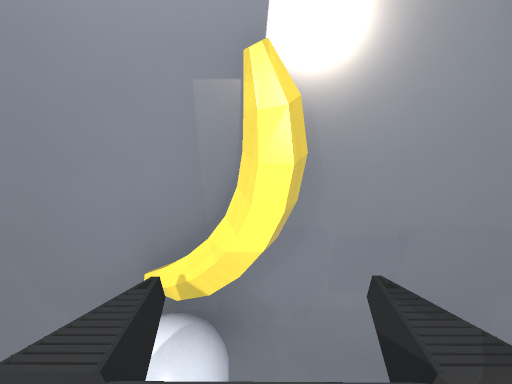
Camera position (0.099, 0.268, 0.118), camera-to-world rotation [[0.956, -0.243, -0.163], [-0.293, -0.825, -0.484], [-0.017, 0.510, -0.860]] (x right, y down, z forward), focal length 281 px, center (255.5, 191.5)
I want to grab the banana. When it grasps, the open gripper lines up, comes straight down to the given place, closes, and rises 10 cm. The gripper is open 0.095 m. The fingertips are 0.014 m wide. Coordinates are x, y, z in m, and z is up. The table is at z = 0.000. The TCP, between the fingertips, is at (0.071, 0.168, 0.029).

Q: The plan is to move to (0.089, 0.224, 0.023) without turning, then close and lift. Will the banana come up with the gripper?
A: No.

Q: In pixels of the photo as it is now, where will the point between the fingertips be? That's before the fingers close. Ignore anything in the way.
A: (270, 165)

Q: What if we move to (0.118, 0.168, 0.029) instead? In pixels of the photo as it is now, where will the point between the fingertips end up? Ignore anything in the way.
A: (369, 266)

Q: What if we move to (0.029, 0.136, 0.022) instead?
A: (208, 328)

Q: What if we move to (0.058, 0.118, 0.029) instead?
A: (267, 351)

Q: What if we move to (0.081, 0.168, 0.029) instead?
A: (286, 282)
